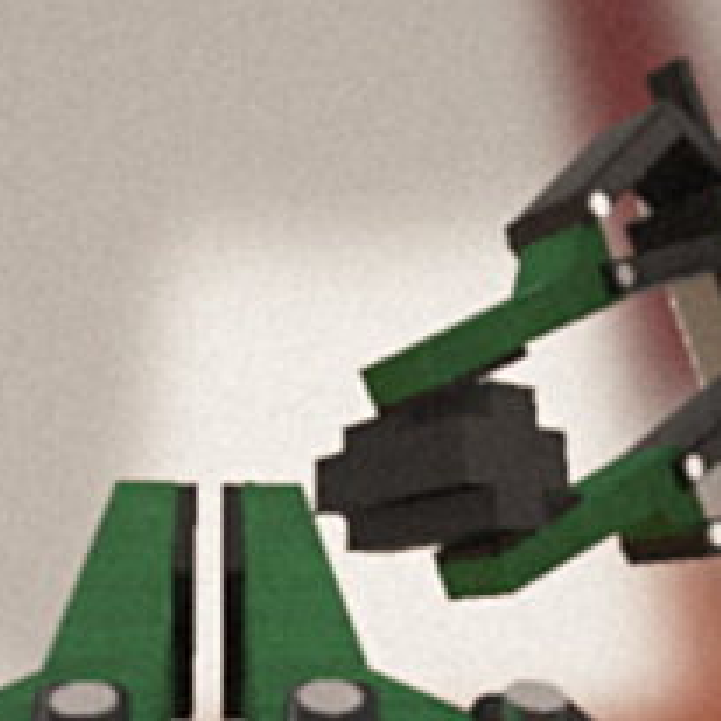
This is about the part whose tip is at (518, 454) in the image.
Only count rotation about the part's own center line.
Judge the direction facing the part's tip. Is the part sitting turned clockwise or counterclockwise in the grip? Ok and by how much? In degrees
clockwise, 25°

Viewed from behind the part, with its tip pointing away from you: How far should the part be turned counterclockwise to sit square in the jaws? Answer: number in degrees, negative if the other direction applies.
-25
